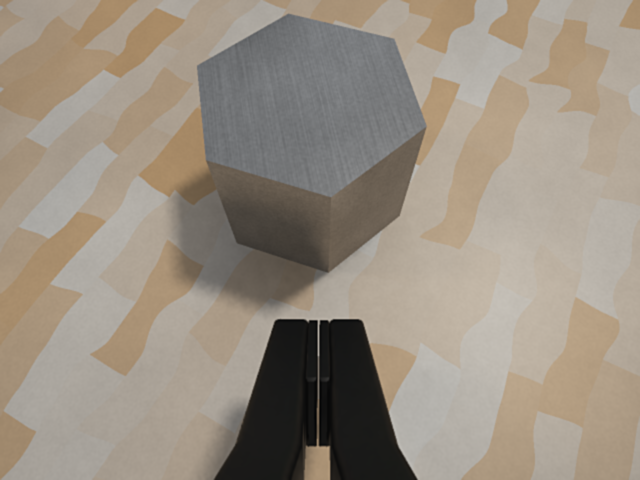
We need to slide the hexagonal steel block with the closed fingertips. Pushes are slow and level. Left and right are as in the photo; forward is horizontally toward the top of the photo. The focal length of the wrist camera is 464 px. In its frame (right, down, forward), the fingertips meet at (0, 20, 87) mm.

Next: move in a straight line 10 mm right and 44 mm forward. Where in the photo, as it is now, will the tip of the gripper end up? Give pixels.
(363, 156)

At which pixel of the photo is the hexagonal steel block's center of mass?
(309, 149)

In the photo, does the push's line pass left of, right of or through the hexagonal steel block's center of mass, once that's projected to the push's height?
Right of it

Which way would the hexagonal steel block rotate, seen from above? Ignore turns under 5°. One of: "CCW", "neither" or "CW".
CCW
